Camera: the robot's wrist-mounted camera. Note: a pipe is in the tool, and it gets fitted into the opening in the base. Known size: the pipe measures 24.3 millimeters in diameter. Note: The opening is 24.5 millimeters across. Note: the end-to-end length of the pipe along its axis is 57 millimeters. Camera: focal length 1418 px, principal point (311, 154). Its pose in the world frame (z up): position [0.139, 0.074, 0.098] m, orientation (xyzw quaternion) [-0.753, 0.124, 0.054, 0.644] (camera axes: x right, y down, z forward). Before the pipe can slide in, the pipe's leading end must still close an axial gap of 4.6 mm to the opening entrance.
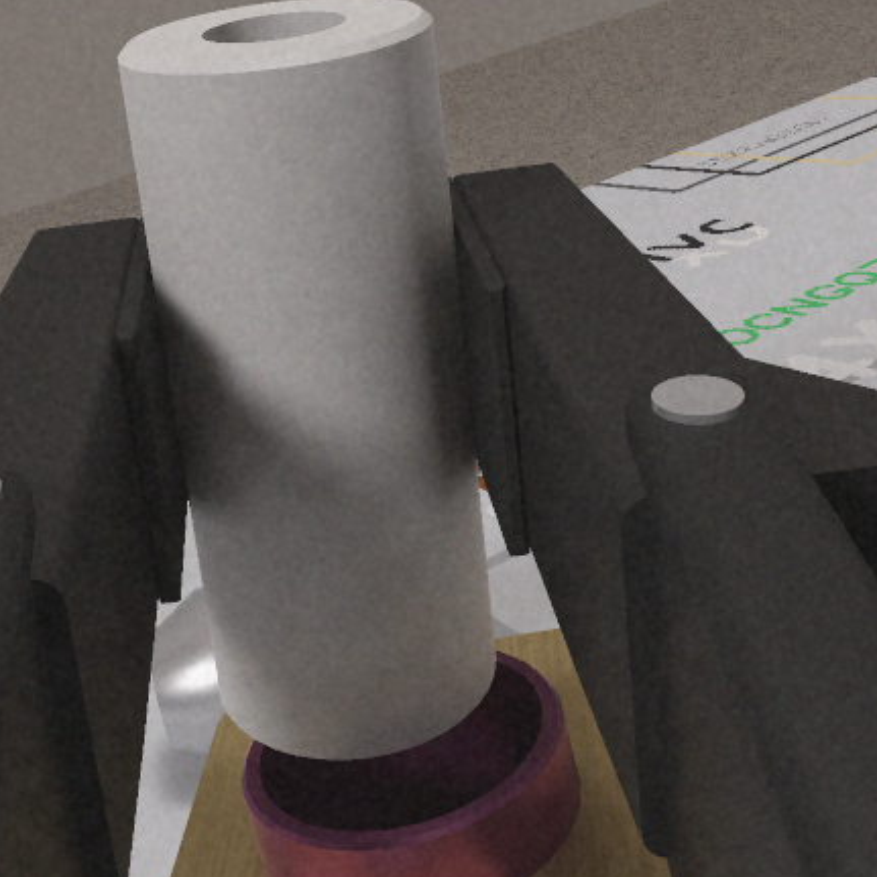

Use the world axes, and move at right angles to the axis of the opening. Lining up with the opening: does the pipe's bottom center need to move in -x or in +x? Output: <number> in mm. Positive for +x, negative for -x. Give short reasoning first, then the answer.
Move right ≈ 2.1 mm, along [1.00, -0.03, 0.00]
Move away from the camera ≈ -4.6 mm, along [0.03, 1.00, 0.00]
x: 2.1 × 1.0 + -4.6 × 0.03 = 2.0 mm
So: 2.0

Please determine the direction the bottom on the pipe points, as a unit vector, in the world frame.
[-0.11, 0.12, -0.99]

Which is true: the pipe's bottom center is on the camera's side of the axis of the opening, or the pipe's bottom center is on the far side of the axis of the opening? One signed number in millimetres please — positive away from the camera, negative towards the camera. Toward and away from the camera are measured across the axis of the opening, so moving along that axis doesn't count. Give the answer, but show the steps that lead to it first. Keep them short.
Bottom at (356, 664), opening at (399, 733)
Gap along the axis ≈ 4.6 mm
Pushed straight in, it lands at (369, 711)
Its miss has a component of 29.8 px away from the camera
Scale that way ≈ 6.49 px/mm
Offset = 29.8 / 6.49 = 4.6 mm
So: 4.6

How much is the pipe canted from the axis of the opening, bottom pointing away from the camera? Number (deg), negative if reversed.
7

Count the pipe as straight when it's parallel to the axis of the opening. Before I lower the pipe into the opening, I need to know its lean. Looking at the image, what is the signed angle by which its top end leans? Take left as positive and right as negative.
-6°

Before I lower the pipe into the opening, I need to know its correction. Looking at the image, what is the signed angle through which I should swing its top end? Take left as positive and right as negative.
6°

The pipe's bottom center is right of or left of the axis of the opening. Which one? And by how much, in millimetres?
2.1 mm left

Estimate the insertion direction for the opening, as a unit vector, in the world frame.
[0.00, 0.00, -1.00]

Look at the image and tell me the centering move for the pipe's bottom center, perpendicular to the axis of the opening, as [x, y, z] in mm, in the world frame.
[1.9, -4.6, 0.0]

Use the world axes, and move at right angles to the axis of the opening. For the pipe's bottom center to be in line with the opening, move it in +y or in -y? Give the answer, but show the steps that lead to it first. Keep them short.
Move right ≈ 2.1 mm, along [1.00, -0.03, 0.00]
Move away from the camera ≈ -4.6 mm, along [0.03, 1.00, 0.00]
y: 2.1 × -0.03 + -4.6 × 1.0 = -4.7 mm
So: -y
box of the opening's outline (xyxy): [259, 652, 541, 831]
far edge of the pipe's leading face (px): (339, 588)
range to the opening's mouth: 13.0 cm
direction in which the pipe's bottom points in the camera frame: [0.12, 0.96, 0.27]
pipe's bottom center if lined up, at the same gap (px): (386, 685)
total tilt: 9 degrees
